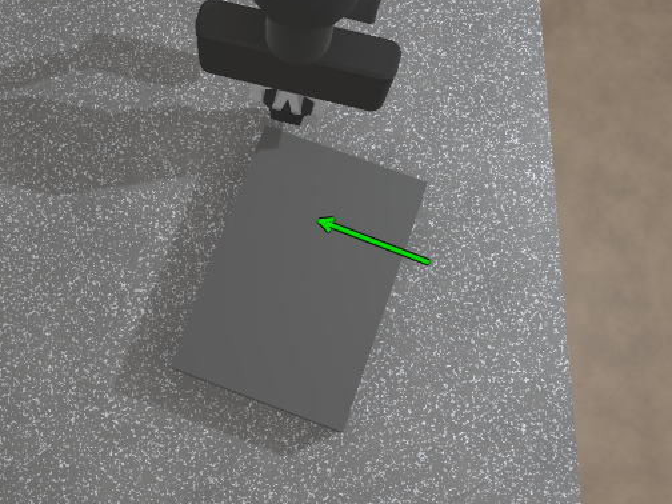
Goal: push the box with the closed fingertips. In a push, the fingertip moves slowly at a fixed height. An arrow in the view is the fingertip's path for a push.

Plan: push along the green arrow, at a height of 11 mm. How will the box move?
It slides, and turns counterclockwise by about 30° (seen from above).
